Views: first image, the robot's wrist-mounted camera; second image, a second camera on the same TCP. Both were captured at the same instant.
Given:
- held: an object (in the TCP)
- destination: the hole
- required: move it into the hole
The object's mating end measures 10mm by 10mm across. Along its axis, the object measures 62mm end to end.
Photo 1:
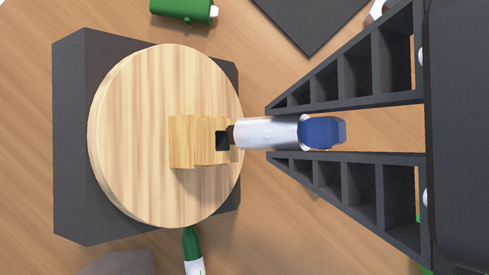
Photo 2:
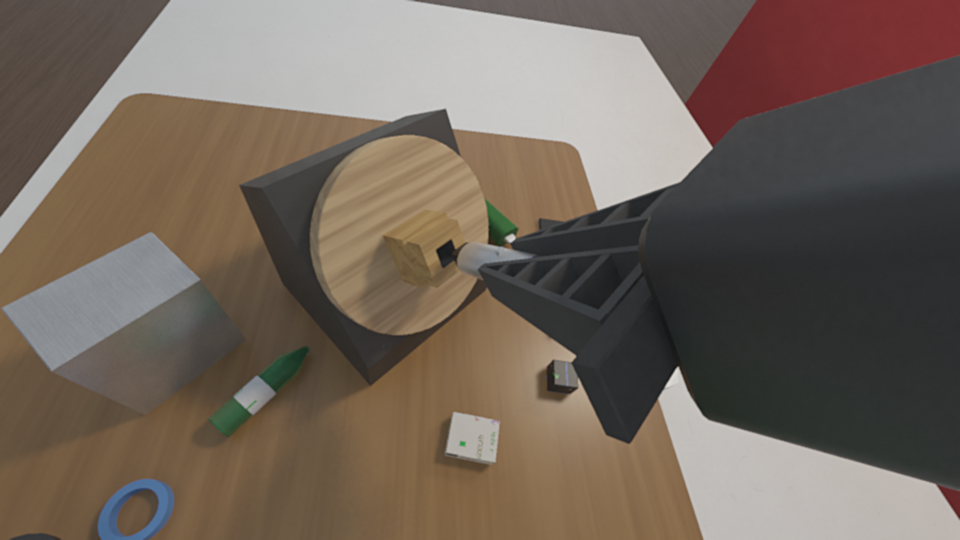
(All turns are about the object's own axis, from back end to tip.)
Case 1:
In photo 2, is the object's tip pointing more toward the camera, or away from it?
Away
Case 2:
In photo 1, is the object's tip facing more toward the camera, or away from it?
Away
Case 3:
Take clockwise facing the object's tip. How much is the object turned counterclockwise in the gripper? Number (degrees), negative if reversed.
-3
